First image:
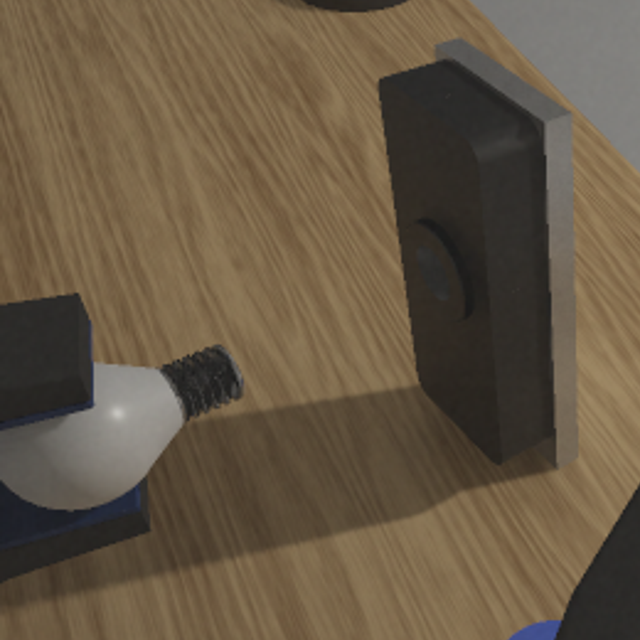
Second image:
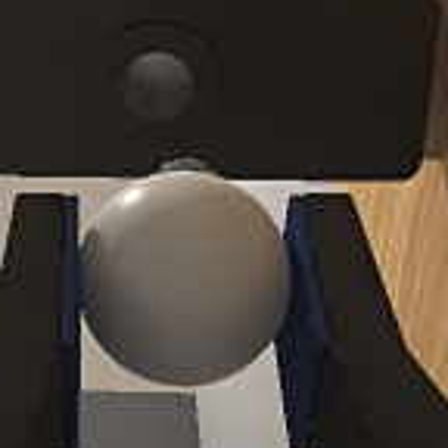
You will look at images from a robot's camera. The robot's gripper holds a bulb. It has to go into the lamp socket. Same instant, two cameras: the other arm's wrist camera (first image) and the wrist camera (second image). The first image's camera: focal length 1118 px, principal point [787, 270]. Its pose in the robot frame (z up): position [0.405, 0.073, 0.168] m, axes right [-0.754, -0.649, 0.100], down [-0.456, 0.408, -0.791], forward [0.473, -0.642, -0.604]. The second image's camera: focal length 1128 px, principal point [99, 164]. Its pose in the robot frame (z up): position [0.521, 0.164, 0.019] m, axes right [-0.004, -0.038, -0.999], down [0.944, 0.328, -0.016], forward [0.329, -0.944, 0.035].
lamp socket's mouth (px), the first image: [433, 273]
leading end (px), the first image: [230, 370]
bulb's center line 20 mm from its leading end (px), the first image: [121, 416]
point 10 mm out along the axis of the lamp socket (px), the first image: [390, 291]
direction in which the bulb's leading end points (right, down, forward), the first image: [0.65, -0.36, 0.67]
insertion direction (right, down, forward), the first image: [0.70, -0.37, 0.61]
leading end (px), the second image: [187, 196]
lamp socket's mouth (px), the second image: [157, 86]
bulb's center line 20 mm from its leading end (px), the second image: [184, 253]
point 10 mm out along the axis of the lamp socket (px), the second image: [158, 106]
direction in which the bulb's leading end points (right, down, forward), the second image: [0.09, -0.34, 0.94]
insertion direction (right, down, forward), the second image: [0.04, -0.40, 0.92]
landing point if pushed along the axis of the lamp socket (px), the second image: [179, 94]
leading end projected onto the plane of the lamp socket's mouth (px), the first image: [431, 284]
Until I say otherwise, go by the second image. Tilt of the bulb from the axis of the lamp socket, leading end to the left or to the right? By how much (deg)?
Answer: right, 3 degrees
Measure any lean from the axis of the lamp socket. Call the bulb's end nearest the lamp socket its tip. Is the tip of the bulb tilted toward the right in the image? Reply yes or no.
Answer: yes
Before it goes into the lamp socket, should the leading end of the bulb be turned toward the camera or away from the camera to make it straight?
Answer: toward
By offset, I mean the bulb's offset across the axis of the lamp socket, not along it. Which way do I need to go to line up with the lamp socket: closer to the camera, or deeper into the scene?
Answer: Closer to the camera.
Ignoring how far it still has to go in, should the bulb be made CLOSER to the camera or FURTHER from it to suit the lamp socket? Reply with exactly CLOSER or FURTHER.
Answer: CLOSER
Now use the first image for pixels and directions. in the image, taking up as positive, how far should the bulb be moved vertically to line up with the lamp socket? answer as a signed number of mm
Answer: +2 mm
